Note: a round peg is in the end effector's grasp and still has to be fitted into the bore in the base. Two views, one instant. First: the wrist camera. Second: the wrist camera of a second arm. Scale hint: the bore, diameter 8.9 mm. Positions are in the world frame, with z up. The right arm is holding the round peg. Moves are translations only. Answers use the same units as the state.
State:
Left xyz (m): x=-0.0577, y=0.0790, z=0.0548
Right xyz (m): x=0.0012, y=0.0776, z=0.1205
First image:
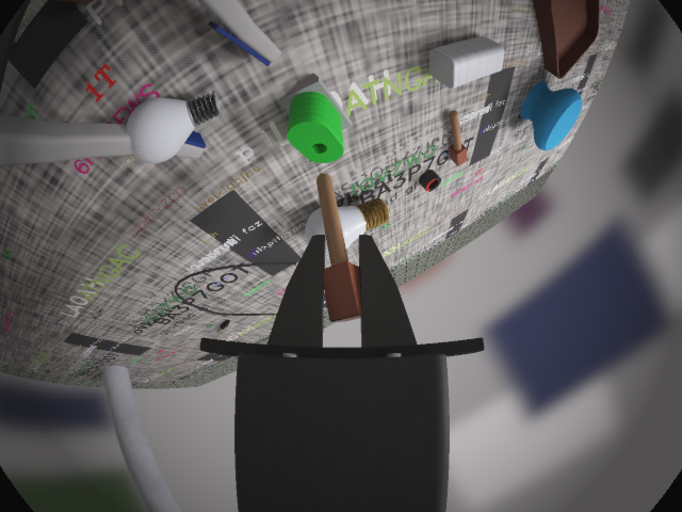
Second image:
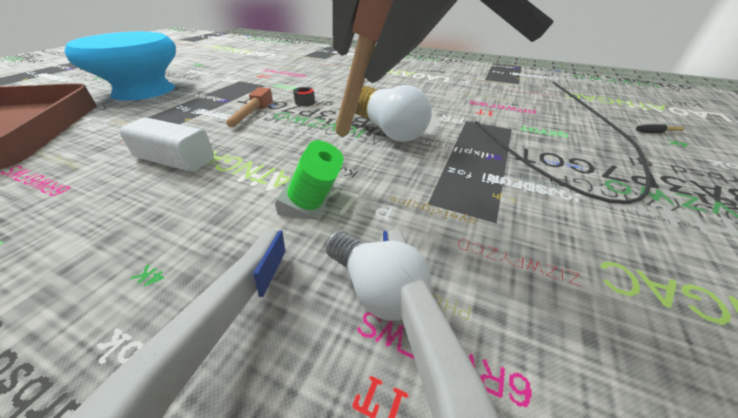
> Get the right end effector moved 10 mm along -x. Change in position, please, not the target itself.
x=-0.0100, y=0.0000, z=0.0000
